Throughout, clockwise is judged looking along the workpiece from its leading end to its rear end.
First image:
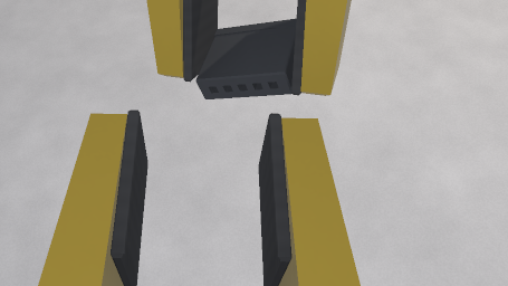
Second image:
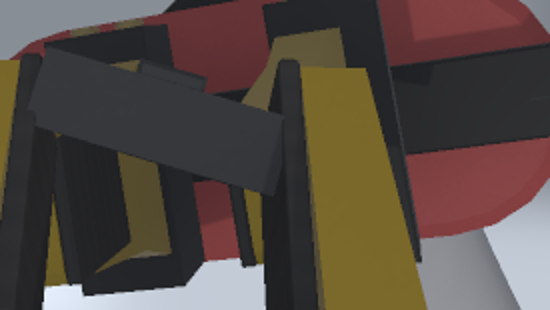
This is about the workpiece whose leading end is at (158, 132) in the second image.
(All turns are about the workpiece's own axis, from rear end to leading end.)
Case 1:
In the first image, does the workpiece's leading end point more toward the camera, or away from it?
Toward
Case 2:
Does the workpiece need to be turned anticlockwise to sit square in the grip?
No
